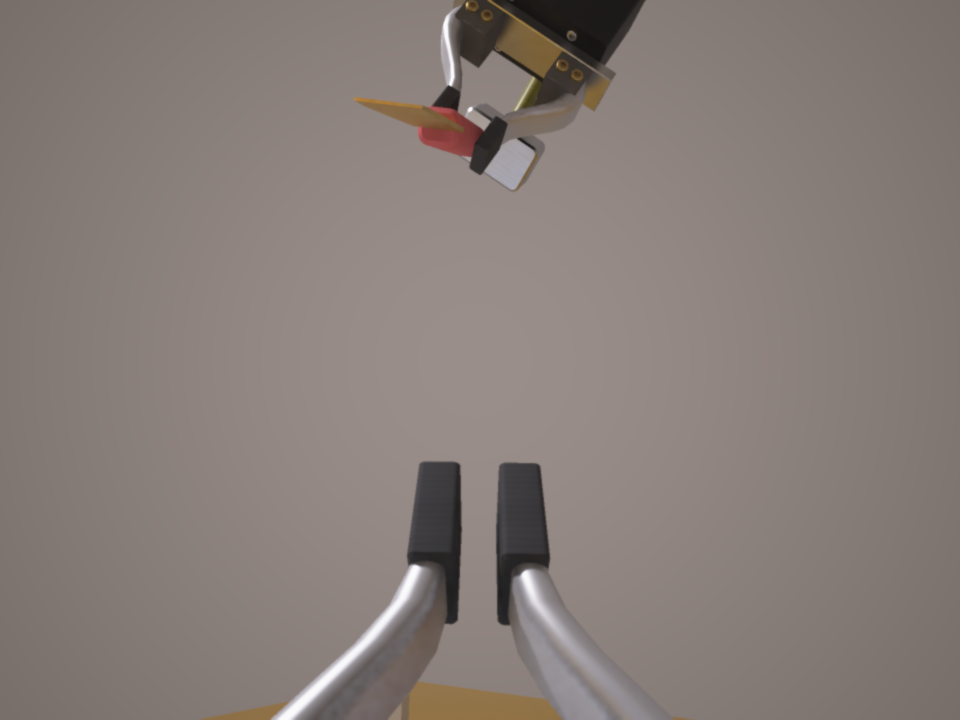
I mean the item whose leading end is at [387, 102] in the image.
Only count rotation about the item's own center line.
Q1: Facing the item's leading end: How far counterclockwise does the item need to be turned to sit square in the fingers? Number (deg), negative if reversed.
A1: -24
